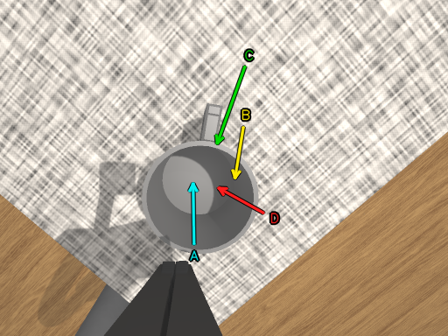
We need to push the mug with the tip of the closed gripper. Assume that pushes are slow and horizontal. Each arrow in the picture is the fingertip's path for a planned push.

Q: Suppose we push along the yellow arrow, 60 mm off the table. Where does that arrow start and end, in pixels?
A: From [243, 127] to [235, 177]

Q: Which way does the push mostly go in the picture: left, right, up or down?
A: down

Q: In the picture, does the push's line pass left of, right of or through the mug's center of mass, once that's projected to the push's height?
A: Right of it

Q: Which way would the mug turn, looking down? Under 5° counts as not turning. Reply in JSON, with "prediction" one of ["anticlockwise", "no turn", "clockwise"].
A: {"prediction": "clockwise"}
